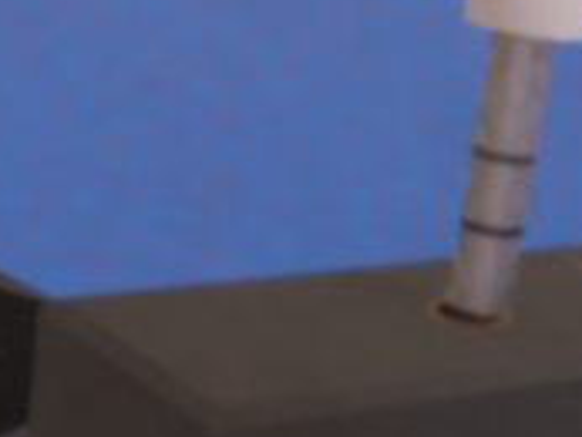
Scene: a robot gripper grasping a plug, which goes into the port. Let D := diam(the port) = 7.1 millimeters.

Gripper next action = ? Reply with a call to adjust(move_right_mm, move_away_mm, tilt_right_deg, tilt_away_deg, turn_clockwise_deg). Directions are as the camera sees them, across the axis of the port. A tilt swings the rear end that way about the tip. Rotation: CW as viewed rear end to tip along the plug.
adjust(-0.8, 0.9, -2, -2, 0)
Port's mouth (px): (468, 312)
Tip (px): (476, 313)
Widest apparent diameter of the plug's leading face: 44 px
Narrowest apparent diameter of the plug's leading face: 12 px
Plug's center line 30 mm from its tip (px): (525, 26)
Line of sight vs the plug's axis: 74°
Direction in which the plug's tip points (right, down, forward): [-0.15, 0.98, 0.16]
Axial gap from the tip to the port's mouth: 0 mm
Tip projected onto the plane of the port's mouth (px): (476, 316)
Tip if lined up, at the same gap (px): (468, 310)
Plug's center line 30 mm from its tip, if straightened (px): (512, 26)
